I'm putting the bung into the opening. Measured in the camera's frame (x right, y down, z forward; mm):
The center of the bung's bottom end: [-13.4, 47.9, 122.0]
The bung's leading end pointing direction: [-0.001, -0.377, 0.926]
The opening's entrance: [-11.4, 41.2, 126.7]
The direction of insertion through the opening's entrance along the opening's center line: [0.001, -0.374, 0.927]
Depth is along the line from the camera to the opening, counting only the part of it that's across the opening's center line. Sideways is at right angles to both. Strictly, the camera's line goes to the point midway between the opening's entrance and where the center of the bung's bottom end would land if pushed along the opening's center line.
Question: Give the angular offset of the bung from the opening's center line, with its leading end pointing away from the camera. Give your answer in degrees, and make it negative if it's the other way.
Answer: 0
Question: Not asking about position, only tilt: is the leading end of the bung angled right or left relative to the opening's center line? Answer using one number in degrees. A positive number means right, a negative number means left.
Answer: 0
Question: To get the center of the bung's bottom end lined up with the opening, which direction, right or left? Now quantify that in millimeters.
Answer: 1.3 mm right
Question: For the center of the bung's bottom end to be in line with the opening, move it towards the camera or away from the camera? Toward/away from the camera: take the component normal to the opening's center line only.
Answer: Towards
